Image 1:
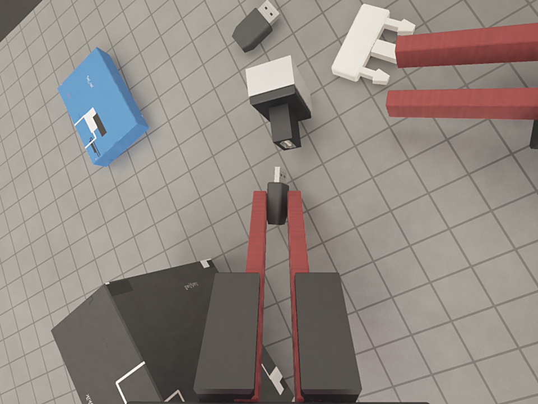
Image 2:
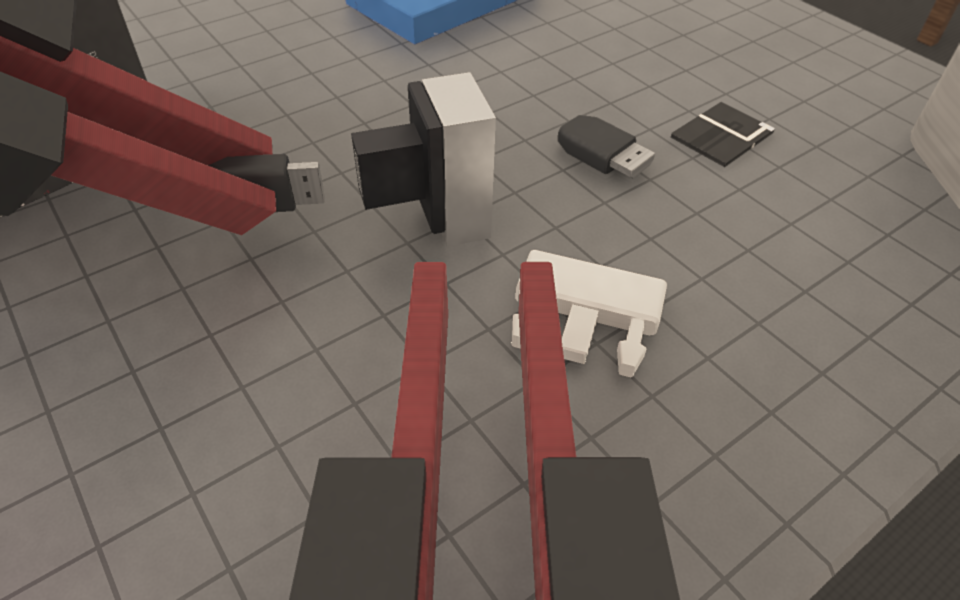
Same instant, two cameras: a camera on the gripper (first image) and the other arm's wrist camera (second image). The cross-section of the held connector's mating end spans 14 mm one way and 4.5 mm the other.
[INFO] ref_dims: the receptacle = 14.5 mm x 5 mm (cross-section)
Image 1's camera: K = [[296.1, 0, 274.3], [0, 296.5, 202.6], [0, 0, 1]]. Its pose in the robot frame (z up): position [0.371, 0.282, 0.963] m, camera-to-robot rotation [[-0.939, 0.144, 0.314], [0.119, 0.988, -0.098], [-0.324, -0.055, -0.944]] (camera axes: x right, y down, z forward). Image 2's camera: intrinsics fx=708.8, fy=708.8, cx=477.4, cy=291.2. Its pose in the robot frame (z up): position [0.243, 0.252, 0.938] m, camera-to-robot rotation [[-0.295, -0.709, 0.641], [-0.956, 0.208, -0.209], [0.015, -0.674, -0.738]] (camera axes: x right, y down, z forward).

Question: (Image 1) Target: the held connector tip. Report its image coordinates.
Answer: (279, 168)
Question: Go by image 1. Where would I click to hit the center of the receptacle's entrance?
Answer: (287, 144)
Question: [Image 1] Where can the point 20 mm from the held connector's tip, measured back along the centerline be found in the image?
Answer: (277, 202)
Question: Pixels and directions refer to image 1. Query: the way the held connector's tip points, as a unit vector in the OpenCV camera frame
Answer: [0.06, -1.00, 0.04]
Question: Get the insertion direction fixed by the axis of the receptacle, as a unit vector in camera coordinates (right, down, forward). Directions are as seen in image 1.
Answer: [-0.12, -0.99, 0.10]
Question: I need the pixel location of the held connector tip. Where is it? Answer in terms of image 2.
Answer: (321, 181)
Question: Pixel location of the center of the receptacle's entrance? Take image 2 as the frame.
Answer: (358, 172)
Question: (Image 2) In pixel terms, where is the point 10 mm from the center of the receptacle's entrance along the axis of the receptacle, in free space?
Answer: (324, 178)
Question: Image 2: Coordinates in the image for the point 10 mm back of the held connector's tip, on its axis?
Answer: (288, 183)
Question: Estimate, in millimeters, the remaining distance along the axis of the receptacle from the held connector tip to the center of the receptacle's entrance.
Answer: 11 mm
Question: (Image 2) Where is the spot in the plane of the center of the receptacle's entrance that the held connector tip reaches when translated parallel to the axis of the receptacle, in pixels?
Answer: (355, 175)
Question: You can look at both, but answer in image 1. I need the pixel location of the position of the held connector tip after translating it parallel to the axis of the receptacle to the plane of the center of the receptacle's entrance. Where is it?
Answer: (277, 150)
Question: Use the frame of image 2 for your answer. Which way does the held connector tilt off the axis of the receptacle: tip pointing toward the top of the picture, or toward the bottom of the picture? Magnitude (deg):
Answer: 7° down
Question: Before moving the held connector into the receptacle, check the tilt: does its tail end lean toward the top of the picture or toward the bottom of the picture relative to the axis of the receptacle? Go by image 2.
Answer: up
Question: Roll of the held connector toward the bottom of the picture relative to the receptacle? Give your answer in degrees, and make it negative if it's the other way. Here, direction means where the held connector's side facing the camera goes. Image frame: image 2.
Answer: 1
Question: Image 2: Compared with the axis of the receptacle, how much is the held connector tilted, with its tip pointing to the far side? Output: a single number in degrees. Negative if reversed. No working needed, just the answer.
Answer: -8
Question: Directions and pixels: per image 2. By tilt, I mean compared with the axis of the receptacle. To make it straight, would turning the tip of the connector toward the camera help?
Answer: No
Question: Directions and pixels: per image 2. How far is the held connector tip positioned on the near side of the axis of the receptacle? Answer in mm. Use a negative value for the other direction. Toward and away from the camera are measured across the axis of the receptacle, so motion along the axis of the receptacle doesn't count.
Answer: -11
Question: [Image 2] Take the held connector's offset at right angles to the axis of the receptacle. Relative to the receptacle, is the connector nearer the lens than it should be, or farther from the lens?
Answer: Farther
